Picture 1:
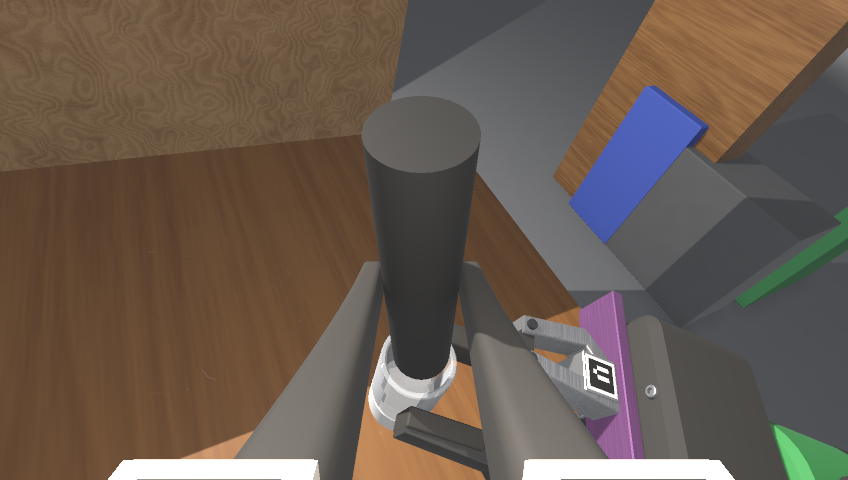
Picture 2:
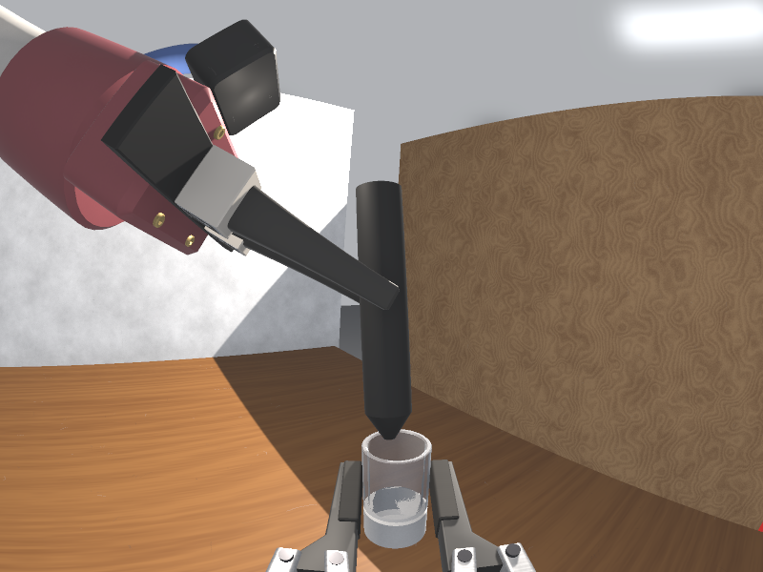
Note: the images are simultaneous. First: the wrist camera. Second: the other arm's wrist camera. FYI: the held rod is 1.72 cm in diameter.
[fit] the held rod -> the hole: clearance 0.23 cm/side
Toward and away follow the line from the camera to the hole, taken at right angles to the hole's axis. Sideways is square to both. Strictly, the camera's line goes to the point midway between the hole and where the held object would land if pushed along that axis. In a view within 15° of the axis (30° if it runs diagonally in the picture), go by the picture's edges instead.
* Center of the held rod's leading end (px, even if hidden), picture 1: (421, 363)
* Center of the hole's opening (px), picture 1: (419, 359)
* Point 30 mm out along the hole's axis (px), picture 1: (440, 318)
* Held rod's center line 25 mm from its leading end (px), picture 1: (421, 330)
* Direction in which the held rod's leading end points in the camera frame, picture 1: [0.00, 0.60, 0.80]
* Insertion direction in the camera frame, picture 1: [-0.19, 0.59, 0.78]
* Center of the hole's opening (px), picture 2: (396, 444)
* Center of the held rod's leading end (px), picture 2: (389, 438)
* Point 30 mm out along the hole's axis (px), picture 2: (397, 369)
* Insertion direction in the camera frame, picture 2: [0.00, 0.99, 0.12]
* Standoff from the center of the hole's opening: 3.1 mm
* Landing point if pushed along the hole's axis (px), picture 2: (389, 445)
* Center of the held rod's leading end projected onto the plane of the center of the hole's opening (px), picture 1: (419, 367)
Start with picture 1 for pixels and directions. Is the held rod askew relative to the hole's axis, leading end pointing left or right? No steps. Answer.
Right
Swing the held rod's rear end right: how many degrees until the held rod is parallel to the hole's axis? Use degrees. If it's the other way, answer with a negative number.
9.7
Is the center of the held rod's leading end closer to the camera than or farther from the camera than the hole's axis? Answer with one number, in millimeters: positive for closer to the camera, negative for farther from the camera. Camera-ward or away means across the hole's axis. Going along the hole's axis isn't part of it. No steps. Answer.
2.5
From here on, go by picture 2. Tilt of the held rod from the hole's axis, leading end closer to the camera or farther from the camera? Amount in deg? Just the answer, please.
10.7° closer
